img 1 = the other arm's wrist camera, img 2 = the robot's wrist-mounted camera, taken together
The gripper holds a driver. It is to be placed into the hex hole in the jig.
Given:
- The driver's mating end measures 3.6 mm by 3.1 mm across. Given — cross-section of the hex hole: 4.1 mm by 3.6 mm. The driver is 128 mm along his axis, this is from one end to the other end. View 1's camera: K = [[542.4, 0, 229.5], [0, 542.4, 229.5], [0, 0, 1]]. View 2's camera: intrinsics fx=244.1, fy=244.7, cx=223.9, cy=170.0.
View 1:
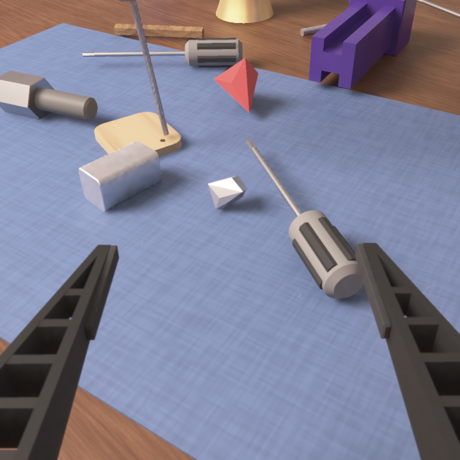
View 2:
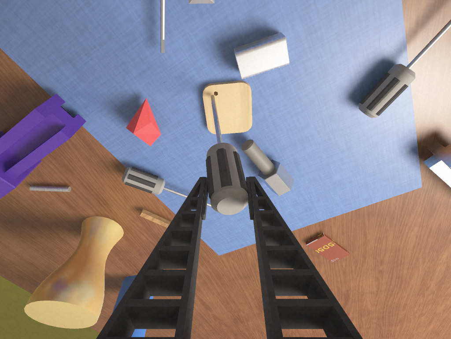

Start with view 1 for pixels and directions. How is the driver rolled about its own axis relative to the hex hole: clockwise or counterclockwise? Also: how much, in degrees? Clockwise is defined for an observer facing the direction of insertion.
Can't tell exactly from this view: probably between 37 deg clockwise and 23 deg counterclockwise. I'd look again from closer, or from another side.
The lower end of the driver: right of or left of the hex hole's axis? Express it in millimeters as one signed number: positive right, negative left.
2.2
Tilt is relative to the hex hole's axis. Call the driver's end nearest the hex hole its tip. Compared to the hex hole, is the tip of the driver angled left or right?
Right.
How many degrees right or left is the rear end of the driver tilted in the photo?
7° left.
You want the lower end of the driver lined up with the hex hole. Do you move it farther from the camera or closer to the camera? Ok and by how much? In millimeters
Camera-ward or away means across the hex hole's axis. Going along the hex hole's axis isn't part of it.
Closer, 2.5 mm
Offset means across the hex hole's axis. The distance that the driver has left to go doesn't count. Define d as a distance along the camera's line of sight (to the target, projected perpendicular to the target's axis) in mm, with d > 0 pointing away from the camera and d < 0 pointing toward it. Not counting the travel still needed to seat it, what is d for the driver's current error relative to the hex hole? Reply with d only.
2.5
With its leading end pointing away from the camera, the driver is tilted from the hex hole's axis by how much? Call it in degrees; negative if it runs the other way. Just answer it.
-1
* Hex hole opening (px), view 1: [163, 140]
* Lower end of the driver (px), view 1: [166, 134]
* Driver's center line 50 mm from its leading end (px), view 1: [147, 57]
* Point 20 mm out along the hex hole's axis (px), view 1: [159, 111]
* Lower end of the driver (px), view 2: [212, 96]
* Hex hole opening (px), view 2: [215, 93]
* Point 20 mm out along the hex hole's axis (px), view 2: [215, 102]
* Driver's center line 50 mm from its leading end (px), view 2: [217, 125]
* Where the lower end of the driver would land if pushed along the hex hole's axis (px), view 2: [212, 95]
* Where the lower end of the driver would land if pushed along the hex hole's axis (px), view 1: [166, 137]
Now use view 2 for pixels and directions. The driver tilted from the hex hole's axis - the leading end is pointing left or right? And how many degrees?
Left, 6 deg
